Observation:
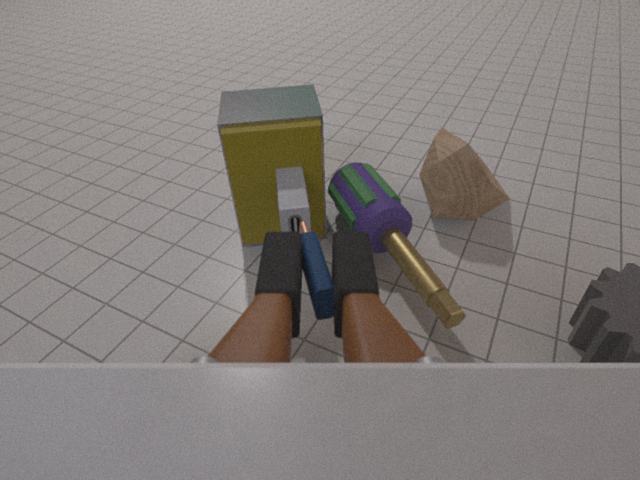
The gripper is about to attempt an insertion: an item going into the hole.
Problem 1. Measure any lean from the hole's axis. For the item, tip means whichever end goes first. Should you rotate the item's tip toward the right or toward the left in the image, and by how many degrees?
Toward the right, 5°

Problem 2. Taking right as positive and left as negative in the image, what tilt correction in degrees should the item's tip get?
5°

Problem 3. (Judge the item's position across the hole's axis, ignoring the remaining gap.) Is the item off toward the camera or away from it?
toward

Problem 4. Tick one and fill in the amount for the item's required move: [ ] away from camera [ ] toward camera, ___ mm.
Away from camera, 3 mm

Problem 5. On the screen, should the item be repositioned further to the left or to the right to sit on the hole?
It should be repositioned further to the left.

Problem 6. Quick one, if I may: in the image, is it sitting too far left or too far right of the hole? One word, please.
right

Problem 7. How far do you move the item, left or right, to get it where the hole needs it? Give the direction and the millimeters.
2 mm left
